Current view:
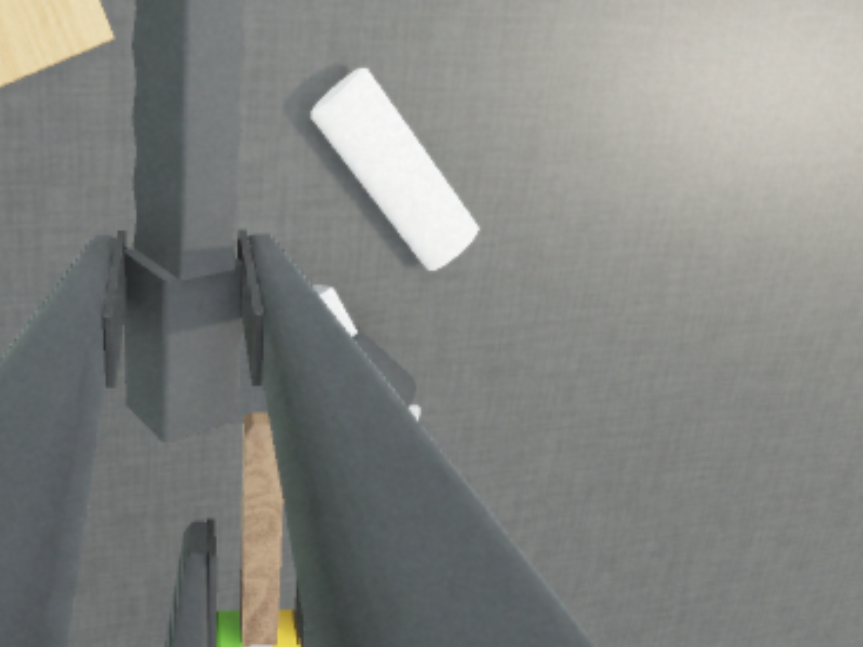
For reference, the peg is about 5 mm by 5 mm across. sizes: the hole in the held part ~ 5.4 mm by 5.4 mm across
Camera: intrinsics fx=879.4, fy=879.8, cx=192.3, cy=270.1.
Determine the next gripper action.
Turn the held part 30° clockwise, as seen from its back end. Move the held part 10.8 mm right. Then push it straight on.
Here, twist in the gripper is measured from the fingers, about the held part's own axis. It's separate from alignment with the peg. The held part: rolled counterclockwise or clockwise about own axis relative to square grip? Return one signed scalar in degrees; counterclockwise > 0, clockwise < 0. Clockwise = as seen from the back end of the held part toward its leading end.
30
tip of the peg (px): x=263, y=418
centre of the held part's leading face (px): x=180, y=413
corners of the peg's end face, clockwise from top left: x=252, y=412, x=273, y=412, x=276, y=424, x=253, y=424
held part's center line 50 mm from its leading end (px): x=187, y=11
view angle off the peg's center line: 58°
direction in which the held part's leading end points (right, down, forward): [-0.02, 0.92, 0.39]
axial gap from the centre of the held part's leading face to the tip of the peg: 0.6 mm
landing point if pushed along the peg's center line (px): x=180, y=416
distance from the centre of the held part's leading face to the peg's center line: 10.8 mm
